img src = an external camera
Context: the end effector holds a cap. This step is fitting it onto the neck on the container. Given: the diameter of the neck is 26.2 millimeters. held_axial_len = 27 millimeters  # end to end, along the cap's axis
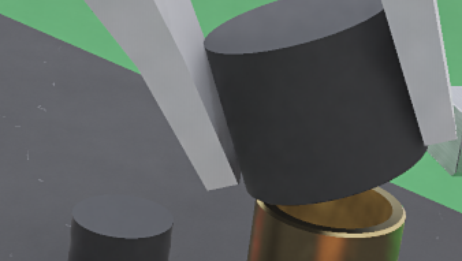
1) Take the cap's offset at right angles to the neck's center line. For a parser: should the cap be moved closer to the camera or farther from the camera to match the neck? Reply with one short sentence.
It should be moved farther from the camera.

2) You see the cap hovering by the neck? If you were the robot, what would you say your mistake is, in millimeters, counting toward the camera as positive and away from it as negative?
+1 mm

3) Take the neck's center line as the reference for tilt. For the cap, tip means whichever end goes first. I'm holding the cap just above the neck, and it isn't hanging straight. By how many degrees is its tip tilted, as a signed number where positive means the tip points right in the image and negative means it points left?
22.6°

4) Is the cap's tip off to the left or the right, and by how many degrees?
The right, 22.6°
